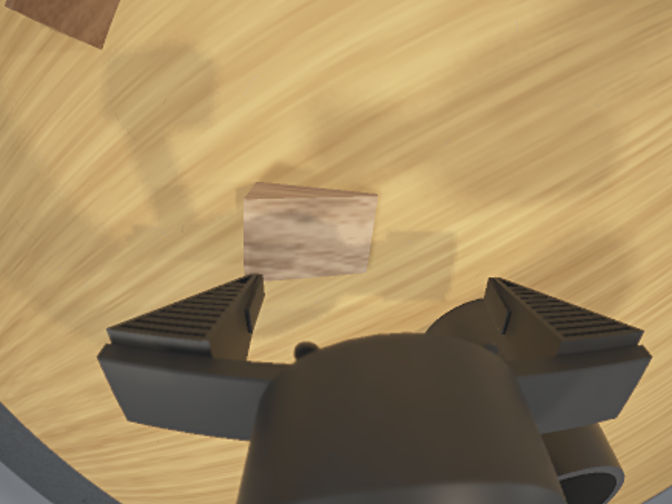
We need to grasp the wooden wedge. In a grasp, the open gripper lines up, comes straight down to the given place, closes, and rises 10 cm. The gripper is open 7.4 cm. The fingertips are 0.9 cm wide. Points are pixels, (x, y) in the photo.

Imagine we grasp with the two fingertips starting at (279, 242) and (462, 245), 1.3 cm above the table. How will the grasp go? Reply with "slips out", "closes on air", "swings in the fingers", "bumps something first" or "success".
bumps something first
